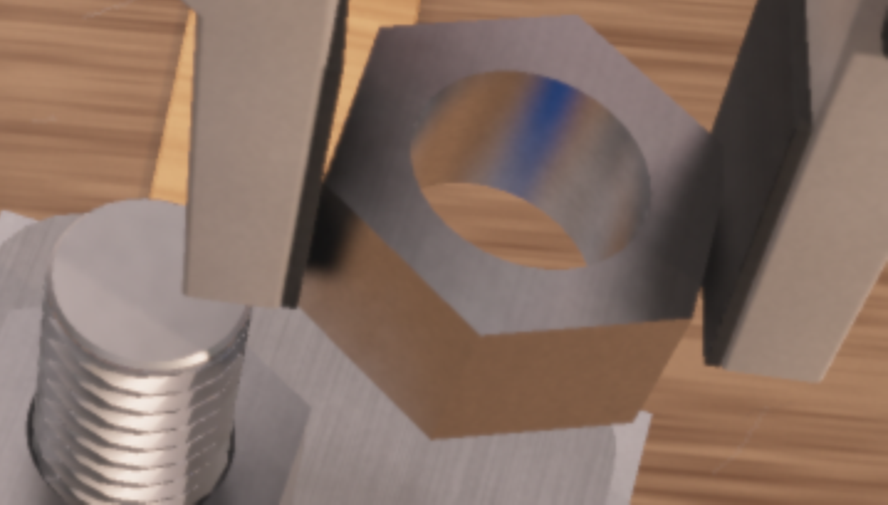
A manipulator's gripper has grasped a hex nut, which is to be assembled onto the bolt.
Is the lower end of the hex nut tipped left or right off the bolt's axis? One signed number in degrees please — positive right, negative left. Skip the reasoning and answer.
-6
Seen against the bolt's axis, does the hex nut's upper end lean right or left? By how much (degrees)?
right, 6°
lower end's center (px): (479, 278)
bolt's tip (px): (150, 279)
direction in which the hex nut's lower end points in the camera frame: [-0.10, 0.64, 0.76]
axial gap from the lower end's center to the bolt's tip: 7.3 mm
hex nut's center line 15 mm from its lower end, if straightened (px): (507, 178)
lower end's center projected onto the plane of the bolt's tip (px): (467, 323)
